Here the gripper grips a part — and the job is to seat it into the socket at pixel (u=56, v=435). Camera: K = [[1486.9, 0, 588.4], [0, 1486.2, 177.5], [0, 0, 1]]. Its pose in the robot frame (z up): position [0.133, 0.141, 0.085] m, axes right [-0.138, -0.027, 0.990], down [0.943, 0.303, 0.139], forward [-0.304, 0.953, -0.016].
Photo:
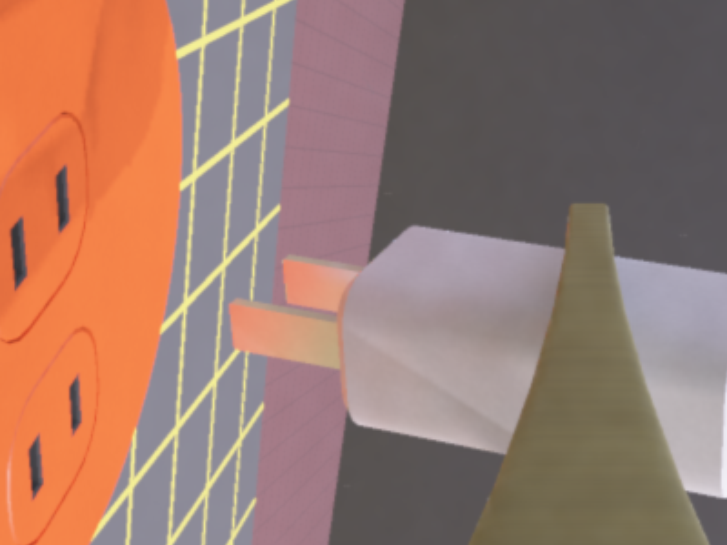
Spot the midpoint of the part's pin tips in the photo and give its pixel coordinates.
[260, 300]

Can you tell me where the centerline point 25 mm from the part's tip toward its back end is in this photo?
[442, 332]

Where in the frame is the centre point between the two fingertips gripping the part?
[588, 327]

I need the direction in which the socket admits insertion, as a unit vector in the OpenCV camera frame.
[-0.99, -0.14, 0.02]

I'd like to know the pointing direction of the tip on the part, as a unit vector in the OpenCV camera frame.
[-0.94, -0.13, 0.30]

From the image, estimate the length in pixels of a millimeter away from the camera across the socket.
2.7

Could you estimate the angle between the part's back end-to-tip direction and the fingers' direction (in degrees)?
70.7

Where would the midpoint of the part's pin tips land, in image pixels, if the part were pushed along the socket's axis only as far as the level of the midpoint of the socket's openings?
[72, 273]

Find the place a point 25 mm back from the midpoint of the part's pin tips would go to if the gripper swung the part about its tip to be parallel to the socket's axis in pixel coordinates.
[457, 328]

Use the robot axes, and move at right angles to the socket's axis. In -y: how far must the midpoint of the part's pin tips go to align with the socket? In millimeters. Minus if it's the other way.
-9

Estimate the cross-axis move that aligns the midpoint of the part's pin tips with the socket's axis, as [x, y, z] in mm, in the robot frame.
[19.2, 8.6, 0.0]

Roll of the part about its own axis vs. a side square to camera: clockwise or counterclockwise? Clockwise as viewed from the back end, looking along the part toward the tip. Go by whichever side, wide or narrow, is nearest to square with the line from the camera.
counterclockwise

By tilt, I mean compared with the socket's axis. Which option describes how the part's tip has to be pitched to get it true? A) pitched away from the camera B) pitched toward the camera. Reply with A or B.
B

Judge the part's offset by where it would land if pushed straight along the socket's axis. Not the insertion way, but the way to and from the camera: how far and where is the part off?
6 mm too close to the camera

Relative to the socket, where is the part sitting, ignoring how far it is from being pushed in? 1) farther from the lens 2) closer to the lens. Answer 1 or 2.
2

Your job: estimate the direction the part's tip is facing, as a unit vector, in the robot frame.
[-0.08, 0.27, -0.96]

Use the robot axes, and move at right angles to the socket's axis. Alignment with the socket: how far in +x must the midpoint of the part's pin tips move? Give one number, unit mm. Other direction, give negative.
19

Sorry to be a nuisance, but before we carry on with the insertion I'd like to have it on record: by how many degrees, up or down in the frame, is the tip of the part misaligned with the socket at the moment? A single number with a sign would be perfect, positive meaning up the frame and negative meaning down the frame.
+2.6°

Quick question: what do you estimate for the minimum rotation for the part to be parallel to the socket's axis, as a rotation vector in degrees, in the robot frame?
[-16, -5, 0]

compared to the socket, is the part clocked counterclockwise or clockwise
clockwise

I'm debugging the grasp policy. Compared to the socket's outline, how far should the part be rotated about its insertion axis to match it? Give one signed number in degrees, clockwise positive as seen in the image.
-3.9°
